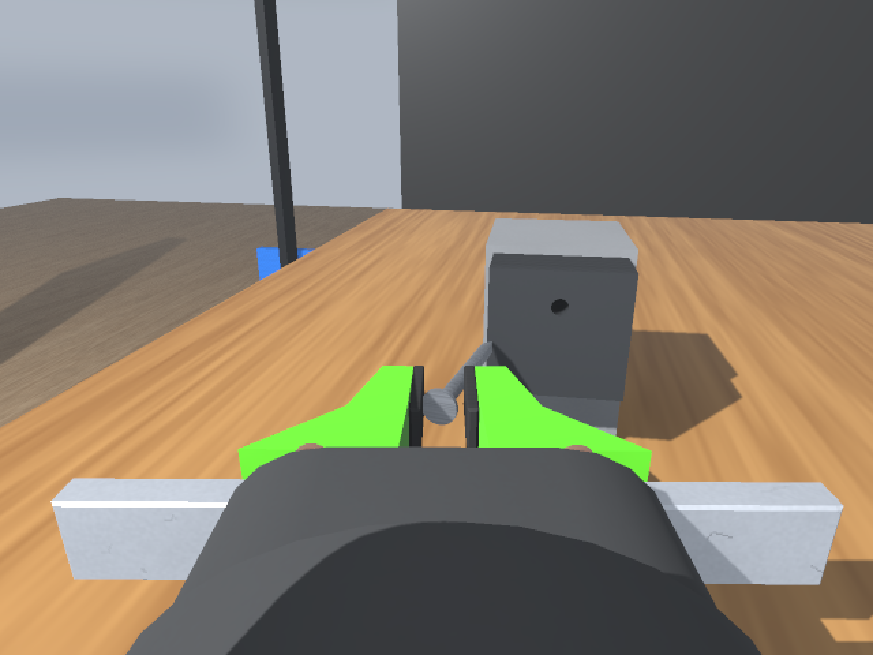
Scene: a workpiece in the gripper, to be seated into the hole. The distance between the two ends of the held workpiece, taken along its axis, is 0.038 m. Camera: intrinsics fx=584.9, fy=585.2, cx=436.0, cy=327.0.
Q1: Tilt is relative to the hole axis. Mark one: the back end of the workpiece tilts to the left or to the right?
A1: left
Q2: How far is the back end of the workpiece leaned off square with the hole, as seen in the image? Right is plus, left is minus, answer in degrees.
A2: -12°
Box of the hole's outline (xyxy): [551, 299, 569, 315]
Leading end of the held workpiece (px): (491, 342)
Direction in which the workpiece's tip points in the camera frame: [0.36, -0.32, 0.88]
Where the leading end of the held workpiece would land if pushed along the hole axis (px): (491, 341)
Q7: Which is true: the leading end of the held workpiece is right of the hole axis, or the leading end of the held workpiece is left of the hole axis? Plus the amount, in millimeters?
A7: Left, 16.2 mm
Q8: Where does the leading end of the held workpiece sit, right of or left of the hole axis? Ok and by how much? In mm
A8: Left, 16.2 mm
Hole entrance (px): (560, 307)
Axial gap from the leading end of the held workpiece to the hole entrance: 0.2 mm
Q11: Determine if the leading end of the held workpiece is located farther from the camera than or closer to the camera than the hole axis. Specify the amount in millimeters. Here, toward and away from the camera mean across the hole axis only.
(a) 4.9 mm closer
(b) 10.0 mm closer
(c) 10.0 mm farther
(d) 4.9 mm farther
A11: c
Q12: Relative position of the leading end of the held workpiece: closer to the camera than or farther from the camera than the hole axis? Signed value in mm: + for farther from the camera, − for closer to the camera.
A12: 10.0
